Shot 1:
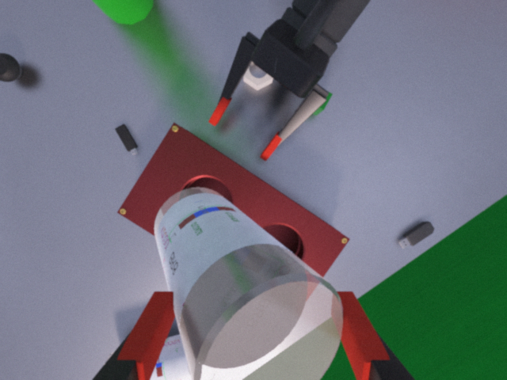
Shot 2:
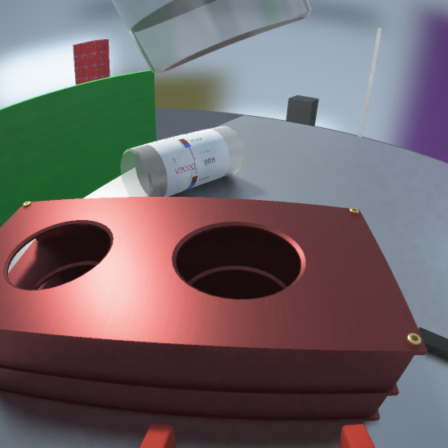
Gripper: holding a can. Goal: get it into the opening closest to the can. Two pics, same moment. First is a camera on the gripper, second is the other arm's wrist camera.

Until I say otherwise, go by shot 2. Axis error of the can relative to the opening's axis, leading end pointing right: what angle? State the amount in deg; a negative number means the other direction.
25

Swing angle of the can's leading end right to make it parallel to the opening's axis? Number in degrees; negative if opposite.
-25

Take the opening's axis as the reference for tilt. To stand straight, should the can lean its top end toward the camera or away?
away

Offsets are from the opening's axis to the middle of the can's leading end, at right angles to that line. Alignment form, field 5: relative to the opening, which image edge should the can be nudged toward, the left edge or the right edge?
Right edge

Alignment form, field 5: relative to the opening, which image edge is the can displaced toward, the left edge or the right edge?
Left edge
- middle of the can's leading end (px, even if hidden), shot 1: (195, 224)
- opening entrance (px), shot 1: (205, 204)
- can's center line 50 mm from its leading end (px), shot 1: (213, 251)
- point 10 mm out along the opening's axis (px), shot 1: (204, 205)
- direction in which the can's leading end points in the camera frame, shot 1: [-0.42, -0.24, 0.88]
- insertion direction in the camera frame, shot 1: [-0.02, -0.09, 1.00]
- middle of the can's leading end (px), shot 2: (231, 40)
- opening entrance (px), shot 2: (239, 254)
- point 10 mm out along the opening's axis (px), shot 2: (239, 237)
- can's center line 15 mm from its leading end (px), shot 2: (215, 7)
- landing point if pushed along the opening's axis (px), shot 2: (222, 256)
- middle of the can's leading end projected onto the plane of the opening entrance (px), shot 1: (212, 206)
